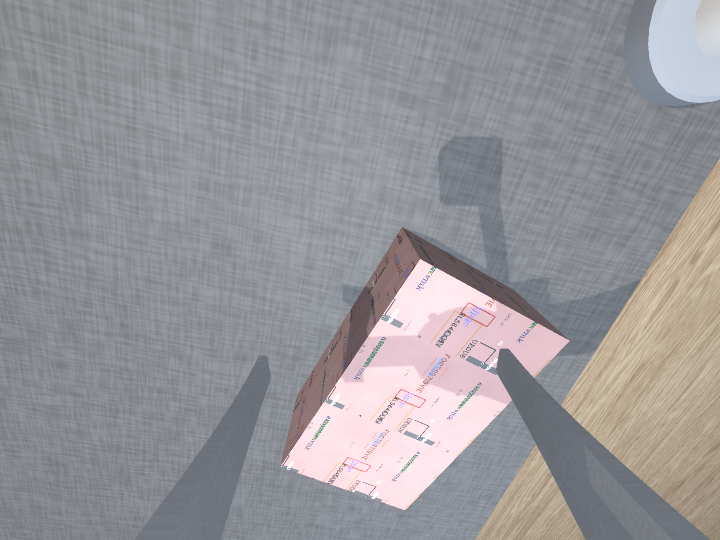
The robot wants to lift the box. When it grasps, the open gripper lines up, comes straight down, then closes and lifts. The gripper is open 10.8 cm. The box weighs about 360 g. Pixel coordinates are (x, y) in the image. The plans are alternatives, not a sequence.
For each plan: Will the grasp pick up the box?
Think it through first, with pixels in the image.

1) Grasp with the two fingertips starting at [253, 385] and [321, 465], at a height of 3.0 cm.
Way in: clear.
The fingers overlap it by 3.9 cm from their tips.
They meet a corner or a slope.
That's too steep for friction to hold.
Answer: No.

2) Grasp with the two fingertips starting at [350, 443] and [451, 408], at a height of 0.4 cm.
Way in: clear.
The fingers overlap it by 6.6 cm from their tips.
They meet a corner or a slope.
That's too steep for friction to hold.
Answer: No.
